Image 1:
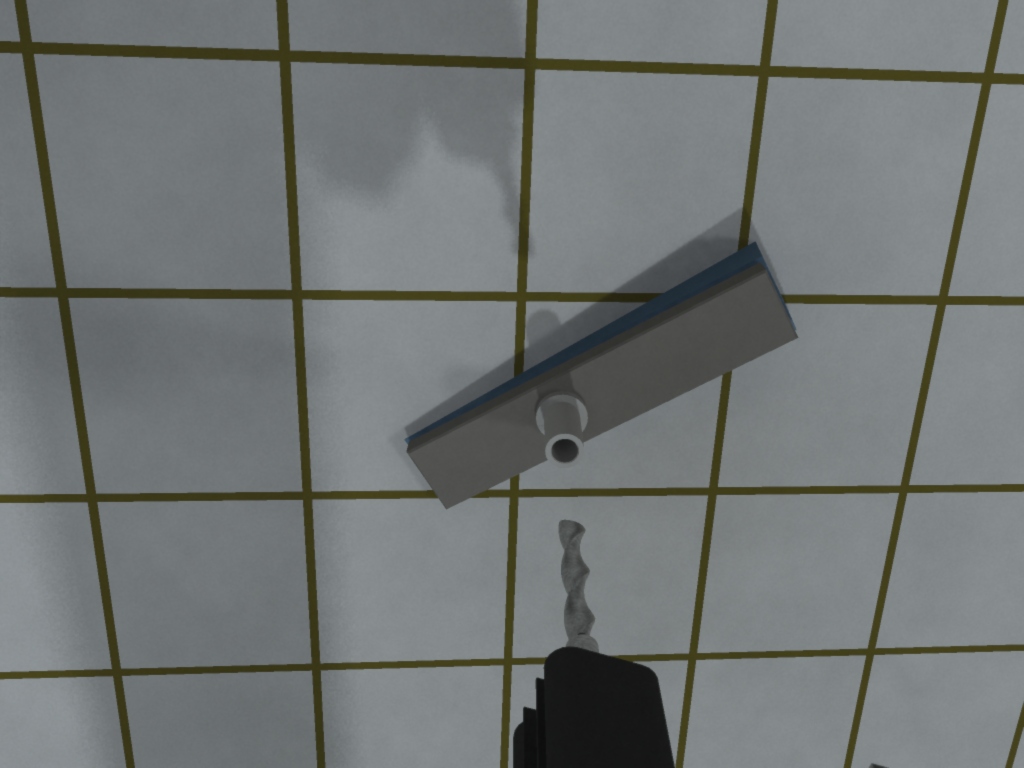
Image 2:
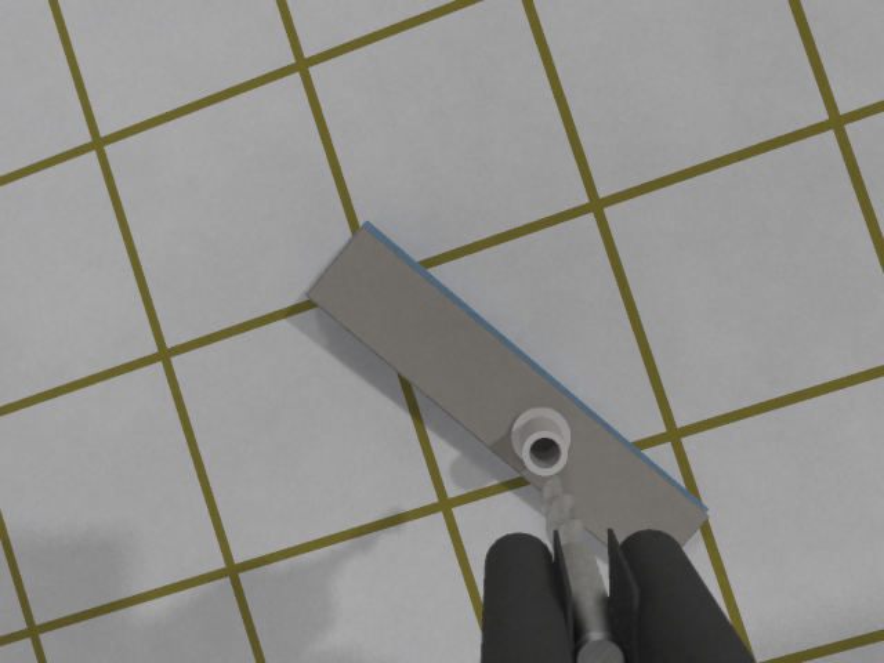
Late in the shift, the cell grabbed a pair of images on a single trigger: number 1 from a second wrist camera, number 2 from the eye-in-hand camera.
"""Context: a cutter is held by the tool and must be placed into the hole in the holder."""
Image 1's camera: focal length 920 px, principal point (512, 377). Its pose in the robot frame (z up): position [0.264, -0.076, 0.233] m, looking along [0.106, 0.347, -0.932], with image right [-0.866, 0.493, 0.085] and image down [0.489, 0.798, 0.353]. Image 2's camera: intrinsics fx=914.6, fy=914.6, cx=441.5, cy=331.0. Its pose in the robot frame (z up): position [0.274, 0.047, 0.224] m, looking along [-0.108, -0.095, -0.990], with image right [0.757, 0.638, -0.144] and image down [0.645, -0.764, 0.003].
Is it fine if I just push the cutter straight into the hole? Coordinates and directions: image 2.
Yes. It's lined up and straight, so slide it straight in.
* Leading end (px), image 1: (571, 525)
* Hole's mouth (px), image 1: (564, 451)
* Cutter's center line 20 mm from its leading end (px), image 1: (576, 583)
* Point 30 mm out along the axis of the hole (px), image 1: (570, 518)
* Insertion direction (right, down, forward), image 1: [0.01, -0.40, 0.91]
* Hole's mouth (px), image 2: (545, 453)
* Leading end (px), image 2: (555, 491)
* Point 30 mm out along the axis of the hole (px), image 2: (553, 488)
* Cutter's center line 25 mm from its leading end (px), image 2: (566, 533)
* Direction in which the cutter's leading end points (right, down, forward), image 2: [0.06, -0.07, 1.00]
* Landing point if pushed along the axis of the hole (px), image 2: (545, 452)
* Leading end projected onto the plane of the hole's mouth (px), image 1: (565, 451)
